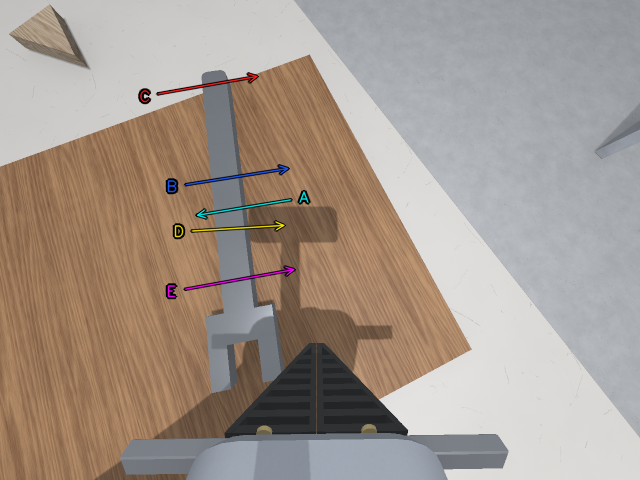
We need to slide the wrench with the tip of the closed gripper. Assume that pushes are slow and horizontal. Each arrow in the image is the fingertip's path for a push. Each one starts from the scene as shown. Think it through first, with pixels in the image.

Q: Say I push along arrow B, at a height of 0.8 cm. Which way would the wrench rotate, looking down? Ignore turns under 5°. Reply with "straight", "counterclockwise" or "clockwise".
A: Center of mass: (232, 223)
Path: (185, 184) to (287, 168)
Looking along the push, its line passes 4.1 cm left of the center of mass.
Pushing on the left turns it clockwise.
Answer: clockwise

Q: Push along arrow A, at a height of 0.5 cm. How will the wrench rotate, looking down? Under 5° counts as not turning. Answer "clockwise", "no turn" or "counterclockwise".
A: Center of mass: (232, 223)
Path: (290, 199) to (197, 215)
Looking along the push, its line passes 1.3 cm right of the center of mass.
Pushing on the right turns it counterclockwise.
Answer: counterclockwise
